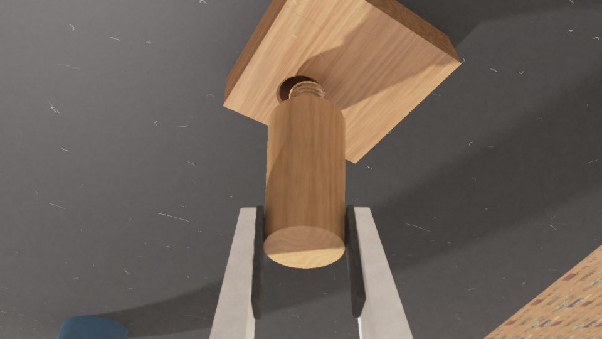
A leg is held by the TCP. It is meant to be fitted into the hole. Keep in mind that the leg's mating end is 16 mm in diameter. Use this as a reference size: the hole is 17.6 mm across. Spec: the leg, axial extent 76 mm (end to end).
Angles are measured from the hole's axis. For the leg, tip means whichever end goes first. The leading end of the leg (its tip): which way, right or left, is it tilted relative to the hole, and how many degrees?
Right, 3°
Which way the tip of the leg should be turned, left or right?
It should be turned to the left.
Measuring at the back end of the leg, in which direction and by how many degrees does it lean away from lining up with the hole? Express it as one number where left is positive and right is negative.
+3°
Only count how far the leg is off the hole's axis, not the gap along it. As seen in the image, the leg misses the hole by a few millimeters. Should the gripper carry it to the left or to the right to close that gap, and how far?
To the left, 3.6 mm
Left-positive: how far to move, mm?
3.6 mm
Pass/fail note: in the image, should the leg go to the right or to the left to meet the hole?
To the left
